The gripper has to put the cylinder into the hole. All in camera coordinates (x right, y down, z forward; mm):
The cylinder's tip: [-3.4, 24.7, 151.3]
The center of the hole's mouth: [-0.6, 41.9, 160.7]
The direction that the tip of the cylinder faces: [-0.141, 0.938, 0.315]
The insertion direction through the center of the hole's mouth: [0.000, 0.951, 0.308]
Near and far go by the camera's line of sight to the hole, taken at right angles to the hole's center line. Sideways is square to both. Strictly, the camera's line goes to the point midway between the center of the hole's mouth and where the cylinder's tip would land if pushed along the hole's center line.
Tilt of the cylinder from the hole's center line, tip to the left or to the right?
left
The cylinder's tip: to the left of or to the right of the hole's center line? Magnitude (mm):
2.9 mm left
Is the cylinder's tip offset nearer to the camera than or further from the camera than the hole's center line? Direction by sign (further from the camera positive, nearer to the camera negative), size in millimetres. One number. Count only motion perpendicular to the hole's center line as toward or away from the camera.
-3.6
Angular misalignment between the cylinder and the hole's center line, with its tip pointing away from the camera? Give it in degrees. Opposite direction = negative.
1
